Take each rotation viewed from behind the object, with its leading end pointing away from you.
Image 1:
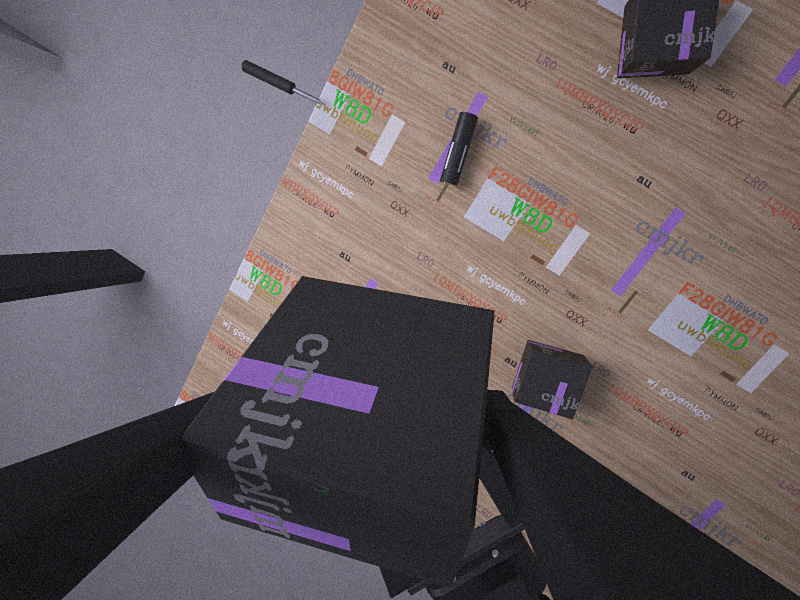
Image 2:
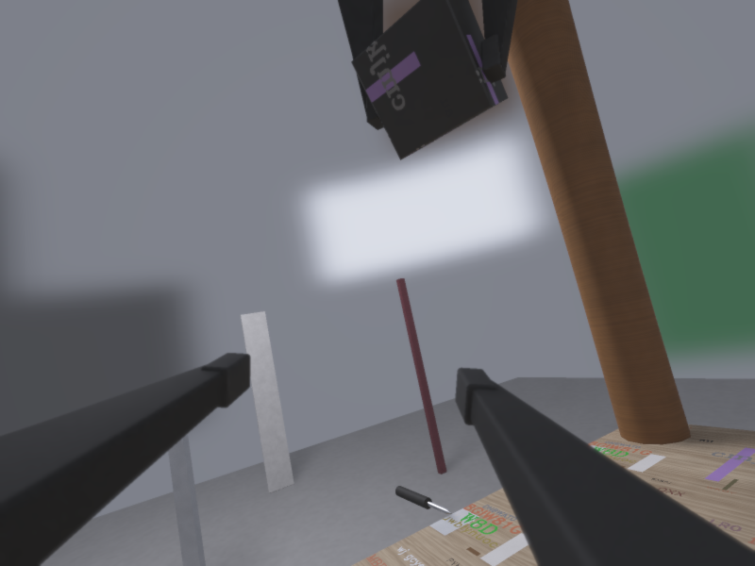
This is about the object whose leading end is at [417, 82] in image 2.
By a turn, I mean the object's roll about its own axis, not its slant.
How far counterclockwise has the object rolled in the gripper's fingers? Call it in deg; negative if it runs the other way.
-10.0
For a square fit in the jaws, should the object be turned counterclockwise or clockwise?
Counterclockwise
